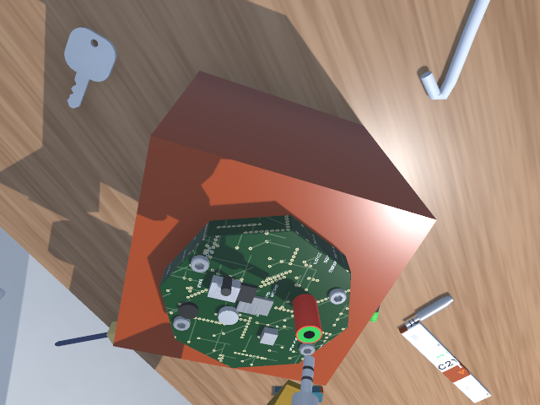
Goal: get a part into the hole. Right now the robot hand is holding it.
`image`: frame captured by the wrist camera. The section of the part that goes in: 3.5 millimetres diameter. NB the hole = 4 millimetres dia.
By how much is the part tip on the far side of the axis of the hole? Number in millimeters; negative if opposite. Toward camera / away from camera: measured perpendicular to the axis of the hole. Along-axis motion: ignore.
-1

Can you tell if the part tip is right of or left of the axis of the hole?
Left

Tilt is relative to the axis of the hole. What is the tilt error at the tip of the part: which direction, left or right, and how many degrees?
Right, 12°
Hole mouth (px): (309, 334)
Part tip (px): (309, 357)
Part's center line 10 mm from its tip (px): (306, 386)
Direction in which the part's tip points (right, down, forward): [0.18, -0.52, 0.84]
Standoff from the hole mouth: 9 mm
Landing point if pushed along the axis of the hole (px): (306, 333)
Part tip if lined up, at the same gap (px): (312, 358)
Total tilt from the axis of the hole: 12 degrees
